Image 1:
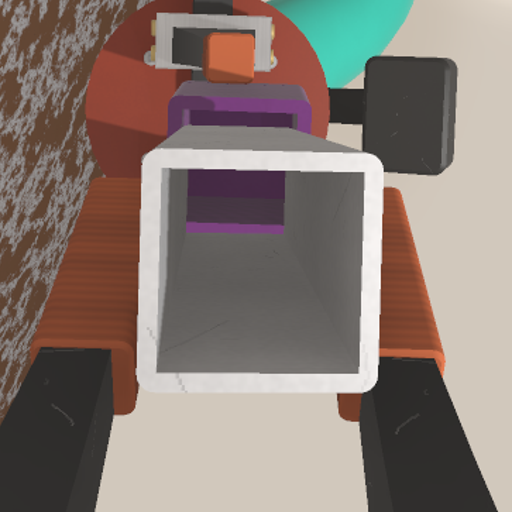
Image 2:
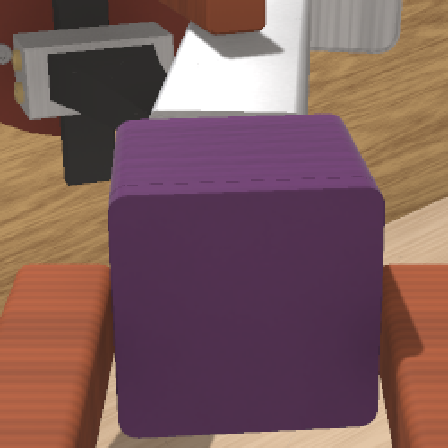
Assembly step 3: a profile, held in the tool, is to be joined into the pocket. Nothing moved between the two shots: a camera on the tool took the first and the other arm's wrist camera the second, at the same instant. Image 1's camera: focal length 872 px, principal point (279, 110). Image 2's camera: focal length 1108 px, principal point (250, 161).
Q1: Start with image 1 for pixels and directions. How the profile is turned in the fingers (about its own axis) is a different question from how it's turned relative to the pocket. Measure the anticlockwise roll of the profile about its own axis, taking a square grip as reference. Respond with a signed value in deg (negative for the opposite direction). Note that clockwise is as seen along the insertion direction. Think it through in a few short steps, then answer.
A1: Across its leading end, its midline runs from (177, 183) to (294, 185)
Square in the fingers, that would run from (178, 182) to (294, 186)
So it's rolled about 1° anticlockwise
Answer: +1

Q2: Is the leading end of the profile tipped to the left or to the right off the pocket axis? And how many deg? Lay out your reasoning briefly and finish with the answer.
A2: Leading end at (236, 184)
50 mm back along its center line: (247, 224)
If it were straight, that would be at (225, 285)
The difference has a component of 22.9 px to the right
At about 8.69 px/mm, that's 22.9 / 8.69 = 2.6 mm
Its back end leans asin(2.6 / 50) = 3° that way, so its leading end points to the left
Answer: left, 3°

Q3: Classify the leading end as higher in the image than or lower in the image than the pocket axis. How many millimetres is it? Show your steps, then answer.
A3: Leading end at (236, 184), pocket at (238, 168)
Gap along the axis ≈ 13.6 mm
Pushed straight in, it lands at (238, 167)
Its miss has a component of 0.6 px toward the top of the picture
Scale that way ≈ 5.22 px/mm
Offset = 0.6 / 5.22 = 0.1 mm
Answer: higher, 0.1 mm

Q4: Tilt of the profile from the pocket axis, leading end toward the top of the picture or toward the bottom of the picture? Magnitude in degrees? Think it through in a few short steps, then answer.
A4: Leading end at (236, 184)
50 mm back along its center line: (247, 224)
If it were straight, that would be at (225, 285)
The difference has a component of 59.1 px toward the top of the picture
At about 8.37 px/mm, that's 59.1 / 8.37 = 7.1 mm
Its back end leans asin(7.1 / 50) = 8° that way, so its leading end points toward the bottom of the picture
Answer: down, 8°
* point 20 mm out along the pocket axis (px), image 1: (235, 194)
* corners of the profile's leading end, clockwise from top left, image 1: (179, 124), (295, 127), (292, 243), (176, 241)
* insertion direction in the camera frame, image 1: [-0.02, -0.15, 0.99]
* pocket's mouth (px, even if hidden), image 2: (232, 223)
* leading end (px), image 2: (226, 183)
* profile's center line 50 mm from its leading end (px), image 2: (250, 67)
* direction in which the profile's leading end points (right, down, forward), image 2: [-0.06, 0.38, -0.92]
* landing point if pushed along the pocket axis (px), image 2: (233, 223)
